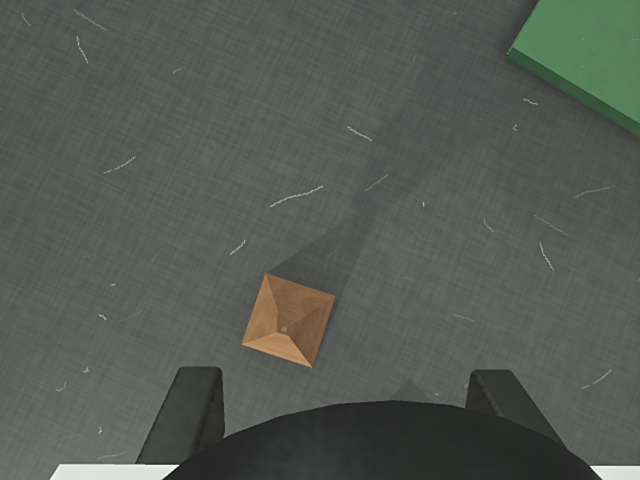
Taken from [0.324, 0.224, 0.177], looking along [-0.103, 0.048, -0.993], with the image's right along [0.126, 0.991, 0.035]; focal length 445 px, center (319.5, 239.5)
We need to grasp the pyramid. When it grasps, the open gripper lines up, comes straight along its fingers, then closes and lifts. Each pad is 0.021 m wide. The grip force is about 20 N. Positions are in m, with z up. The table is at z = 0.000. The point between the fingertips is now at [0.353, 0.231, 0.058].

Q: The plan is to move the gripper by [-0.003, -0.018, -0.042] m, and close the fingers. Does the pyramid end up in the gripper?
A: No

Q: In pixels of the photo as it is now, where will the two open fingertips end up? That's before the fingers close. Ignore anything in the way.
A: [193, 366] and [369, 368]

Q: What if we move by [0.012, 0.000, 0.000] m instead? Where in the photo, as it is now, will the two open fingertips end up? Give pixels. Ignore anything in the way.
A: [230, 446] and [470, 447]

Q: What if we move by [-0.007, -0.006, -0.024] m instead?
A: [216, 357] and [413, 359]
